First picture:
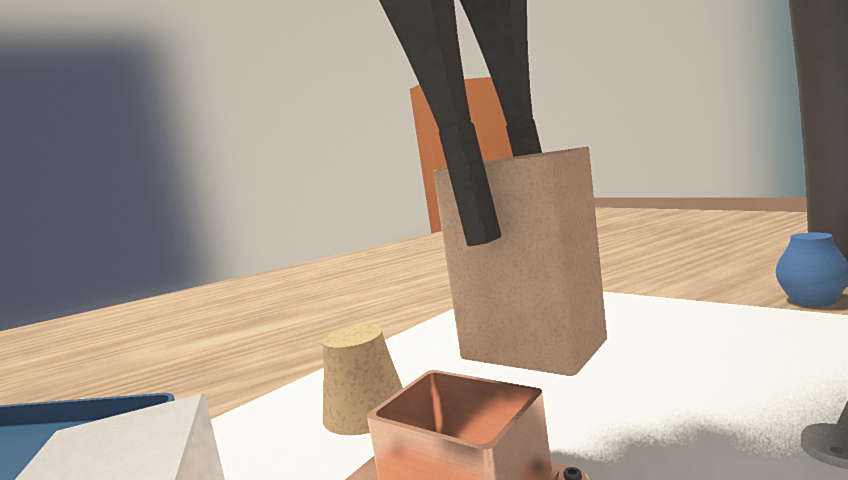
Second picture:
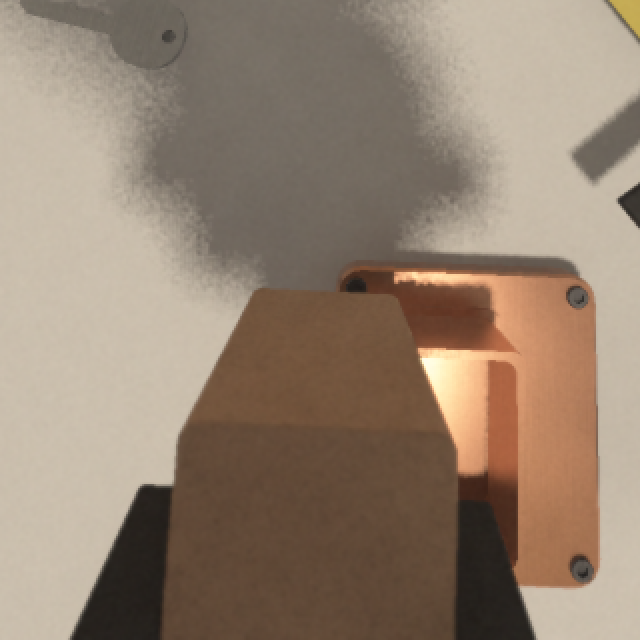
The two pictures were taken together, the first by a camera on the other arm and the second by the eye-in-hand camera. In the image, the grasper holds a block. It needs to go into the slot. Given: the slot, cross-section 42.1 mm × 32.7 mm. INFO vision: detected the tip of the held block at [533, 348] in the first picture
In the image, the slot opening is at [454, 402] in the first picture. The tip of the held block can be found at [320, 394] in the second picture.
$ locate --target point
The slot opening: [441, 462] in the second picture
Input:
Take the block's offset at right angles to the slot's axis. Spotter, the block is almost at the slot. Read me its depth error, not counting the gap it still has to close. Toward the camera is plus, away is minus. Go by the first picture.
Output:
-14 mm
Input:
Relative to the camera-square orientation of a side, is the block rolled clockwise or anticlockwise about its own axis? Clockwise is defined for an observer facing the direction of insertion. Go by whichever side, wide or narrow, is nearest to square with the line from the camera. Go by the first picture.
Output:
clockwise
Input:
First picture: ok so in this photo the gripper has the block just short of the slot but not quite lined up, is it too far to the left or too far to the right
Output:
too far to the right
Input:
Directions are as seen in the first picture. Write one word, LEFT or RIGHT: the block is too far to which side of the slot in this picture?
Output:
RIGHT
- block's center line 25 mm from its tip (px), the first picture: [524, 276]
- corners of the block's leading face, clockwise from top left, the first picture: [457, 359], [502, 326], [609, 337], [575, 377]
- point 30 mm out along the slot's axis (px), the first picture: [440, 312]
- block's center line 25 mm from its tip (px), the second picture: [317, 454]
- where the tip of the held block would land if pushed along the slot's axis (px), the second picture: [321, 377]
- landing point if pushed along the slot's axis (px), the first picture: [536, 374]
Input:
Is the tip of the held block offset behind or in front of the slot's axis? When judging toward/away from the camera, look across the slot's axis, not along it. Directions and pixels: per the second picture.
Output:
in front
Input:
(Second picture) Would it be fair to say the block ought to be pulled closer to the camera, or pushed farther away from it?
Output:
pushed
